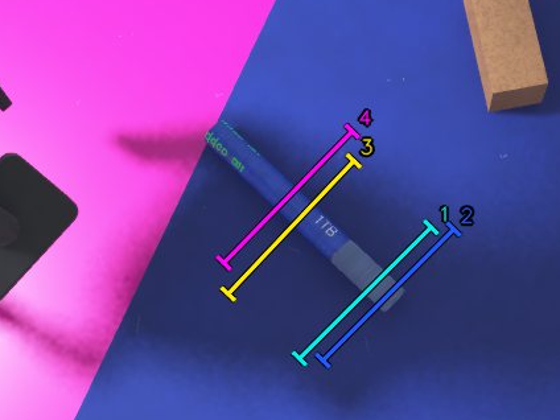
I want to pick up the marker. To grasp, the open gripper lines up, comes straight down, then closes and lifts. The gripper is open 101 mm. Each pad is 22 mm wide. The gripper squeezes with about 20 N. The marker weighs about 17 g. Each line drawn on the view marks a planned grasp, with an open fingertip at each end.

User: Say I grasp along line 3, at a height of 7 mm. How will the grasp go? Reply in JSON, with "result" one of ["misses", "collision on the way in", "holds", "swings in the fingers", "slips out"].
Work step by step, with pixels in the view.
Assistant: Open fingertips: (228, 294) and (353, 160)
Way in: clear.
The fingers overlap it by 9 mm from their tips.
Width at the pads: 16 mm
Once gripped, the pads press on it head-on.
Weight: about 17 g
Center of mass: (303, 214), 0 mm horizontally from the middle of where it's gripped
The pads can hold that.
Answer: {"result": "holds"}
